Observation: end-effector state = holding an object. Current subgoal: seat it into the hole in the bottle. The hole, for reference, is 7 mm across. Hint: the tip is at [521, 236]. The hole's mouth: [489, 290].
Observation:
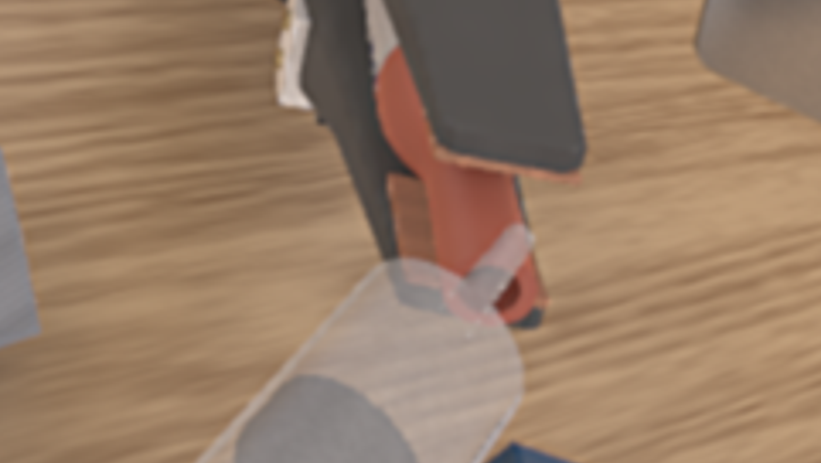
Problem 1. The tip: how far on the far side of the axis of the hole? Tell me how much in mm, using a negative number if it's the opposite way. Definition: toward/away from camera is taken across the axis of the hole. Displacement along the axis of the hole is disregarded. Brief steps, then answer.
Tip at [521, 236], hole at [489, 290]
Gap along the axis ≈ 3.7 mm
Pushed straight in, it lands at [515, 212]
Its miss has a component of 74.7 px closer to the camera
Scale that way ≈ 7.15 px/mm
Offset = 74.7 / 7.15 = 10.4 mm
Final answer: -10.4
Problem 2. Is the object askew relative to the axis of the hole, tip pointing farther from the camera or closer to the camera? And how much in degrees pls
Farther, 12°
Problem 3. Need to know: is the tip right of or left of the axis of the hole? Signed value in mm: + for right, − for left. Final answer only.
4.6
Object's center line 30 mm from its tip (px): [385, 409]
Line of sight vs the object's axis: 42°
